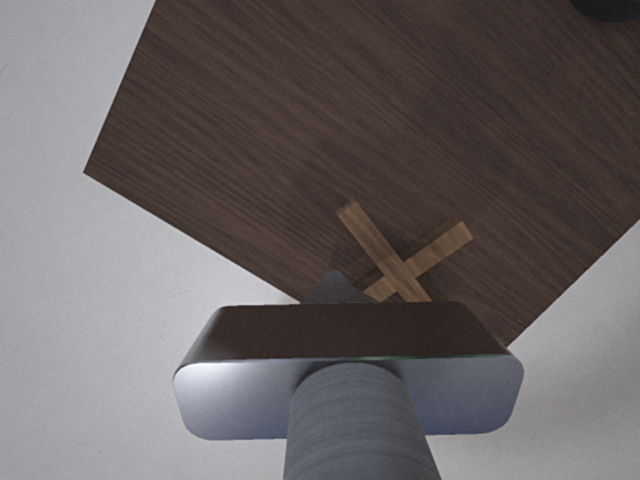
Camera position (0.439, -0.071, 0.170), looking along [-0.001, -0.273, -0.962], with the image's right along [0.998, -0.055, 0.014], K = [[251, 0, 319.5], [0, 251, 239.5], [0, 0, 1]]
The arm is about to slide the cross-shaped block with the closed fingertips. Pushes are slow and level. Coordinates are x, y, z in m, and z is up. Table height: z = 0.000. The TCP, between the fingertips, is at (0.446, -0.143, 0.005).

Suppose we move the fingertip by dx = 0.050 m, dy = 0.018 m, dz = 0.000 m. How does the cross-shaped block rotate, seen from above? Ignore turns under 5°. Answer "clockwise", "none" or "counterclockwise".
clockwise
